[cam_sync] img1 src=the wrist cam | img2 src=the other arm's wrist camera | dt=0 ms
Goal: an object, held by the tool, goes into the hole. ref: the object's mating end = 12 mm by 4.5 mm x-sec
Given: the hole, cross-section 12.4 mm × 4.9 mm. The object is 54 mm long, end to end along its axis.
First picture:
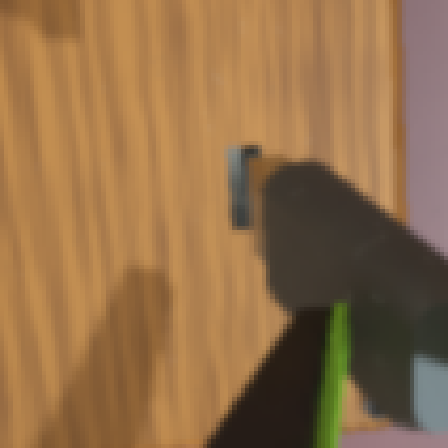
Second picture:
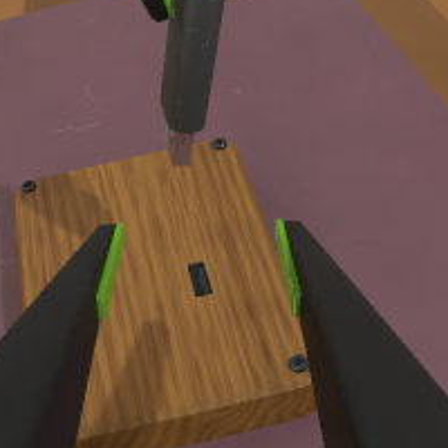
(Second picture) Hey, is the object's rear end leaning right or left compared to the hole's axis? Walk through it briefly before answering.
Leading end at (176, 151)
30 mm back along its center line: (190, 50)
If it were straight, that would be at (161, 53)
The difference has a component of 29.4 px right
At about 4.37 px/mm, that's 29.4 / 4.37 = 6.7 mm
Its rear end leans asin(6.7 / 30) = 13° that way, so its leading end points left
So: right
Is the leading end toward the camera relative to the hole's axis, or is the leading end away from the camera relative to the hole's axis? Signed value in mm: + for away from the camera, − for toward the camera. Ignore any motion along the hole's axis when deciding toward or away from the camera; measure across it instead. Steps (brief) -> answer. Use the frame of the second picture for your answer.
The second picture: leading end at (176, 151), hole at (199, 279)
The first picture: leading end at (268, 204), hole at (246, 188)
Let g be the gap along the axis, d the offset away from the second picture's camera, and s the offset to the right in the second picture
s ≈ -0.5 mm
In the second picture it looks 32.7 mm out along the axis: 0.65 g + 0.76 d = 32.7
In the first picture it looks 2.4 mm out along the axis: 0.3 g - 0.92 d + 0.25 s = 2.4
Solving: g = 38.7 mm, d = 9.9 mm
So: 9.9
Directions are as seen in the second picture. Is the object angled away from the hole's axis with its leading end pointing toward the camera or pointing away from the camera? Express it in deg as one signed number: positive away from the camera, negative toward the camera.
-1
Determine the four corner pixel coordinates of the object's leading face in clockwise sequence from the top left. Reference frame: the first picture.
(247, 157), (283, 153), (288, 248), (253, 254)
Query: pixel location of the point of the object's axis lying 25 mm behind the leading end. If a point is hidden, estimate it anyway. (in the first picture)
(340, 269)
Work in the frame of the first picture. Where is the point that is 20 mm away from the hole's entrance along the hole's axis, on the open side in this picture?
(257, 232)
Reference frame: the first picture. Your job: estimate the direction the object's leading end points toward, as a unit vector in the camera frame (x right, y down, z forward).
[-0.41, -0.34, 0.85]
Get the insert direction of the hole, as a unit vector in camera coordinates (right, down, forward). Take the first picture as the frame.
[-0.20, -0.36, 0.91]
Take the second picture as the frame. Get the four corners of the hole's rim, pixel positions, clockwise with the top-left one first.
(186, 265), (203, 261), (213, 293), (195, 297)
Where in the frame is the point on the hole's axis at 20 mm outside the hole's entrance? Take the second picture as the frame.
(191, 229)
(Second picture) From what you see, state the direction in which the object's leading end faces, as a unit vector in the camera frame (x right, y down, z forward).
[-0.14, 0.71, 0.69]
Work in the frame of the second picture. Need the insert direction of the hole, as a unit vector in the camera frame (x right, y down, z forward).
[0.08, 0.69, 0.72]
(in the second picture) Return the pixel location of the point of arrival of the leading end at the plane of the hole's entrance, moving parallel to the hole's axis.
(193, 254)
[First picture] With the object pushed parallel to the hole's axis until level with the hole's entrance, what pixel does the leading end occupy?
(244, 121)
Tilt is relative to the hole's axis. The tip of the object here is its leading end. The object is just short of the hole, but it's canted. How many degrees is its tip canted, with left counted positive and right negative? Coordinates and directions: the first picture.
+13°
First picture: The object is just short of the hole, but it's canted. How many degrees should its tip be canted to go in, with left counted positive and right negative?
-13°
